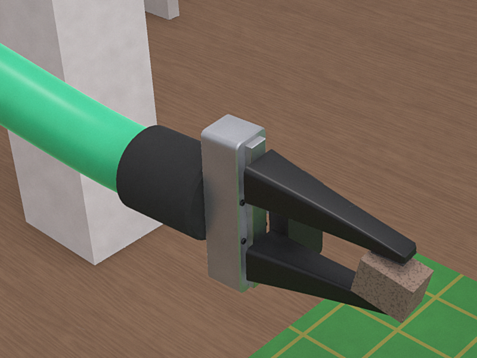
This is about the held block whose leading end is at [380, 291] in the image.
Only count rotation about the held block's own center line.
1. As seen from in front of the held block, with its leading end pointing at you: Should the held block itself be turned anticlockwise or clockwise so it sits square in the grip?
Anticlockwise
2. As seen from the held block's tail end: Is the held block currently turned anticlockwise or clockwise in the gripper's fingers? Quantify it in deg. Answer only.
Anticlockwise, 12°
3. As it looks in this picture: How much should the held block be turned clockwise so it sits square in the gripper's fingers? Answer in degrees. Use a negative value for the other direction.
-12
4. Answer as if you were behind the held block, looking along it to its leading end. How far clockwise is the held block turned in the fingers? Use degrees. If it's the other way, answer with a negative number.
-12
